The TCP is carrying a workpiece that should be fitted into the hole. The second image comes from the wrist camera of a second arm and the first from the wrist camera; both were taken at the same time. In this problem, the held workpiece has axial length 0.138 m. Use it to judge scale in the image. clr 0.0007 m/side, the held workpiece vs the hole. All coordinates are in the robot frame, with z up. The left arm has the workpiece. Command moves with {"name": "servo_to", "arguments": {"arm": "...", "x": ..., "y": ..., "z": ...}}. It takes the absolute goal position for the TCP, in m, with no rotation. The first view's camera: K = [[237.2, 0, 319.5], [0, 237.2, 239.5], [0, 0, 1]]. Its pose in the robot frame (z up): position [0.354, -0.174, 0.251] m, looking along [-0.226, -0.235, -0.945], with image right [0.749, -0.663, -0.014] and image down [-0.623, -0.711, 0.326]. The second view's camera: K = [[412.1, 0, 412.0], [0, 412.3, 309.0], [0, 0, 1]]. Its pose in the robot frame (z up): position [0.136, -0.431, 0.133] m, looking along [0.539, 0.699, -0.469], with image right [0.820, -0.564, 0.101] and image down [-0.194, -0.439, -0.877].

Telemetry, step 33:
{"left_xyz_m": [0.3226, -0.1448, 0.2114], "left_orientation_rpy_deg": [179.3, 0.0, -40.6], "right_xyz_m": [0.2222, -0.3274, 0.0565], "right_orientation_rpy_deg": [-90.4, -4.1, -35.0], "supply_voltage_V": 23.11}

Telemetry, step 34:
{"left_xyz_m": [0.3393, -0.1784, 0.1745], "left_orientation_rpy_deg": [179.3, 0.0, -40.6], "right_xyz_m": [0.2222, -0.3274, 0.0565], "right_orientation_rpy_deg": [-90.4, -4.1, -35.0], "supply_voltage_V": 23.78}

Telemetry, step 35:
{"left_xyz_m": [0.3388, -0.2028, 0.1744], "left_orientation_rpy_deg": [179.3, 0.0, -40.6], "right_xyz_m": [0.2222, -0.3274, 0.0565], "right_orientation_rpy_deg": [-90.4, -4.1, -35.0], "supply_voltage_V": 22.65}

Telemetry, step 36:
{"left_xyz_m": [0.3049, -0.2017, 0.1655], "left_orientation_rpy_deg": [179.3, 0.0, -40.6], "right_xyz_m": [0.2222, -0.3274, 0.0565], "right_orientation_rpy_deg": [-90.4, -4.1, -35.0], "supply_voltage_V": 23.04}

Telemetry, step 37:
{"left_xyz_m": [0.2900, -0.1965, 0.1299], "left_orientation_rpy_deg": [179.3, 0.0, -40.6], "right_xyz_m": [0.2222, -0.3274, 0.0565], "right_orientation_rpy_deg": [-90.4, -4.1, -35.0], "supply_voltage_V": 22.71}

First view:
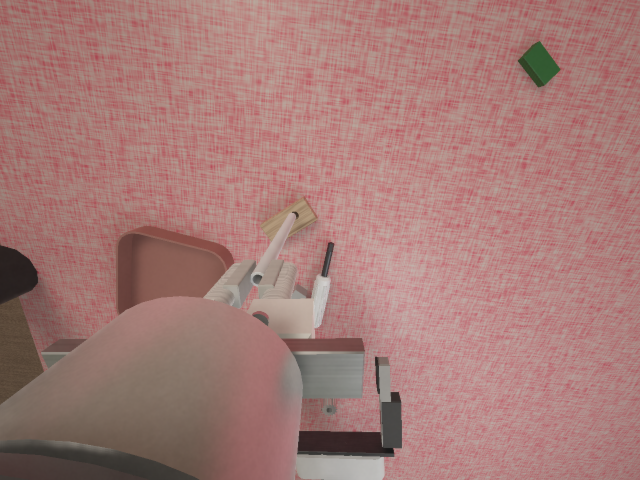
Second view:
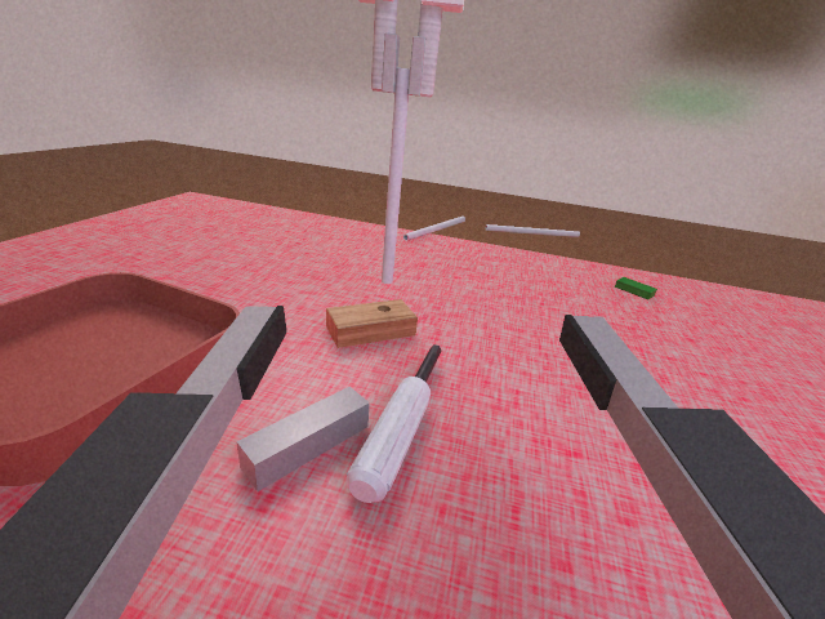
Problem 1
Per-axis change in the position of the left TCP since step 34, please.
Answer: [-0.0493, -0.0181, -0.0446]

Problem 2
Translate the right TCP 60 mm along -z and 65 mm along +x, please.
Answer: {"name": "servo_to", "arguments": {"arm": "right", "x": 0.2872, "y": -0.3274, "z": -0.0035}}
